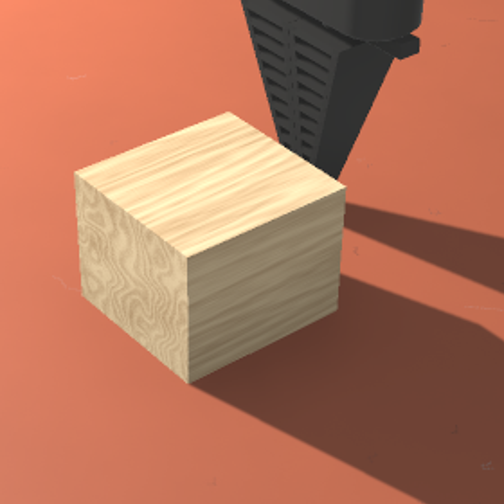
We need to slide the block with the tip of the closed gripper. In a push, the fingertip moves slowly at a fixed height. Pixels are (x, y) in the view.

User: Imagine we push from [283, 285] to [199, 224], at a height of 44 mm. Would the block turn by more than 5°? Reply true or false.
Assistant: true
